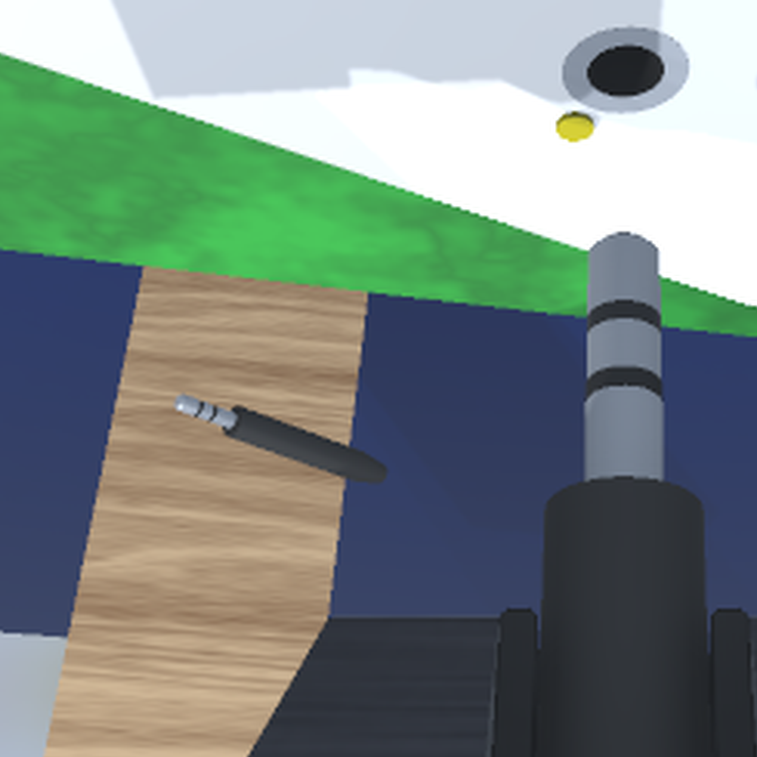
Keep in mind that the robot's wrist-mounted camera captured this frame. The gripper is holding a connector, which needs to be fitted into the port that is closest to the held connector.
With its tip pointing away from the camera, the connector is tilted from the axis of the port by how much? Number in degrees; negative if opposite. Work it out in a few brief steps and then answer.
If it were straight, the connector would be seen about 54° from end-on
It's seen about 56° from end-on
Its back end leans 56 - 54 = 2° away from the camera, so its tip points toward the camera
Answer: -2
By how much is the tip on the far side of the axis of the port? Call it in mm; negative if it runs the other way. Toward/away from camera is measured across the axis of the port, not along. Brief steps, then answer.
Tip at [624, 246], port at [625, 71]
Gap along the axis ≈ 8.9 mm
Pushed straight in, it lands at [612, 108]
Its miss has a component of 36.2 px away from the camera
Scale that way ≈ 12.73 px/mm
Offset = 36.2 / 12.73 = 2.8 mm
Answer: 2.8
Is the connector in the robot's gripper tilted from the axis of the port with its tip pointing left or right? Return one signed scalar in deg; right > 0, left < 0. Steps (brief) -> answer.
Tip at [624, 246]
20 mm back along its center line: [624, 646]
If it were straight, that would be at [657, 638]
The difference has a component of 33.8 px left
At about 24.14 px/mm, that's 33.8 / 24.14 = 1.4 mm
Its back end leans asin(1.4 / 20) = 4° that way, so its tip points right
Answer: 4
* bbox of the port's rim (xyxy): [586, 44, 664, 96]
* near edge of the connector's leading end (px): [622, 231]
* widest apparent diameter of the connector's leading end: 50 px
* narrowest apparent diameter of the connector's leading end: 28 px
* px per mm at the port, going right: 19.6
